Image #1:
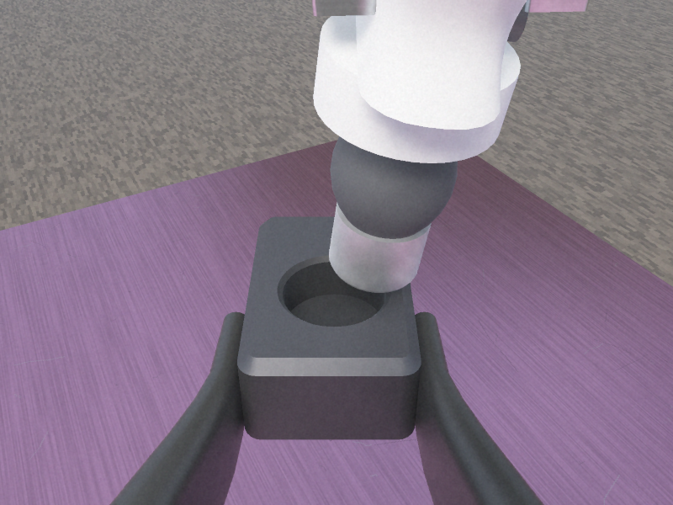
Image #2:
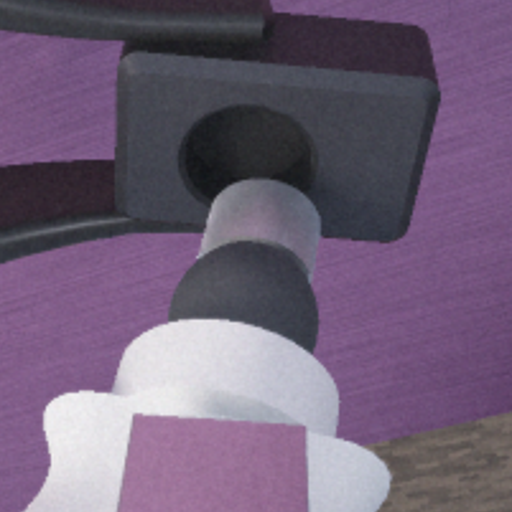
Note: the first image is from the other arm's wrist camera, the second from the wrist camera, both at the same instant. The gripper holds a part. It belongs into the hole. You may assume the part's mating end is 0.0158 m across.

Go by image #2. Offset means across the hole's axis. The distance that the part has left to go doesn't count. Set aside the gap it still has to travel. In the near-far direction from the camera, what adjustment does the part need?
Move it nearer the camera.
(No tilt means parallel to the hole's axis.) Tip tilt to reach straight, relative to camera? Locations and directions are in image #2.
7° away from the camera.
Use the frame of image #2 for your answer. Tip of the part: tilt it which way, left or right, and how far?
7° to the left
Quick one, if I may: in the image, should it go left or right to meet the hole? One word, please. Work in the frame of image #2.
left
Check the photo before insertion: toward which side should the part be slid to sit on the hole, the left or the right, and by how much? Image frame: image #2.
The left, 2.9 mm
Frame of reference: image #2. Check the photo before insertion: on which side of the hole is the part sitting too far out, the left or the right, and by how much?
The right, 2.9 mm
